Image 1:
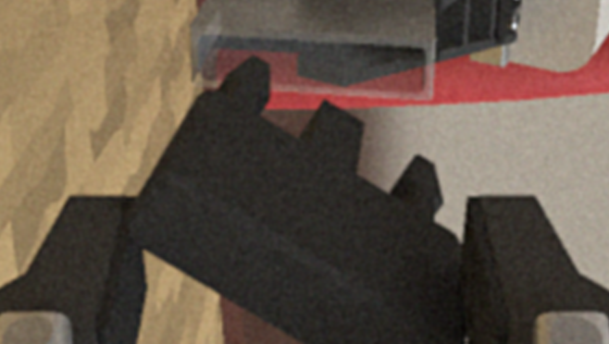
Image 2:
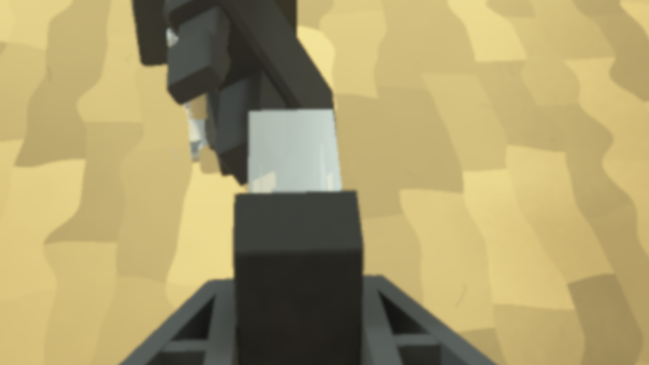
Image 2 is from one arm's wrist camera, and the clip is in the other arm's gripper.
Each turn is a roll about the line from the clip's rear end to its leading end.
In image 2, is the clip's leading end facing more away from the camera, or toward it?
toward
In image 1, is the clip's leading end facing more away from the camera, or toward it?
away
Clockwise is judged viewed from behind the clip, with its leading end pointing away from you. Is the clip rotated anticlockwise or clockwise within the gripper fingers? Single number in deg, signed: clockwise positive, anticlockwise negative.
+30
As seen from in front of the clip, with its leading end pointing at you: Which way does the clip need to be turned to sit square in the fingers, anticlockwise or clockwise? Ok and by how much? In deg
clockwise, 30°
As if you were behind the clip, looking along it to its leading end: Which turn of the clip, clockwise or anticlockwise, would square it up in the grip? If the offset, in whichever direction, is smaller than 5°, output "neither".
anticlockwise
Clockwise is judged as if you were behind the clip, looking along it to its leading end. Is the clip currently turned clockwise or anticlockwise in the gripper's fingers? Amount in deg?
clockwise, 30°
